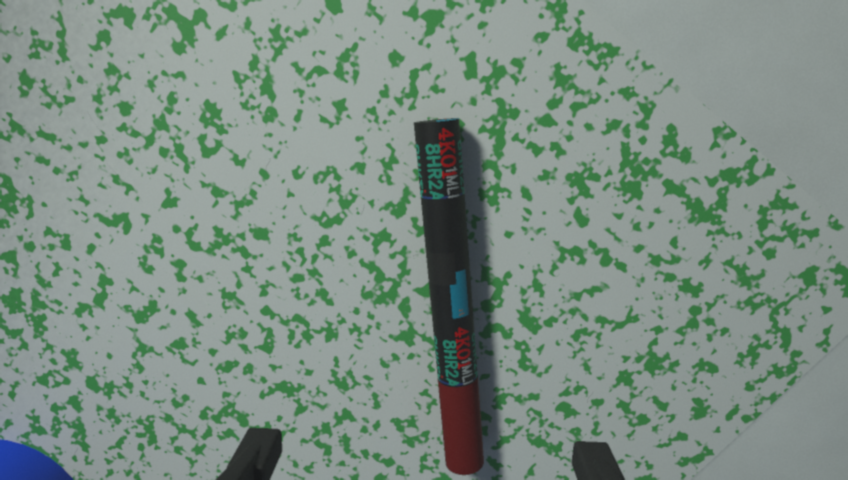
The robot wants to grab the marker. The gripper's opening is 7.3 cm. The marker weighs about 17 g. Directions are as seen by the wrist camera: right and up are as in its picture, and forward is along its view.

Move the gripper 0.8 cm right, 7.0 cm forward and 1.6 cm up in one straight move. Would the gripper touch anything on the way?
No.

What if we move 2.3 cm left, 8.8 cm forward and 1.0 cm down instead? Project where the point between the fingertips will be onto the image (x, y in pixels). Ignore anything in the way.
(371, 389)

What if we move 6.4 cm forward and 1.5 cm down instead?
(425, 419)

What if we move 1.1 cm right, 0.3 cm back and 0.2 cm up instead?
(472, 444)

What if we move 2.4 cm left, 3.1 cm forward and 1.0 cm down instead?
(348, 439)
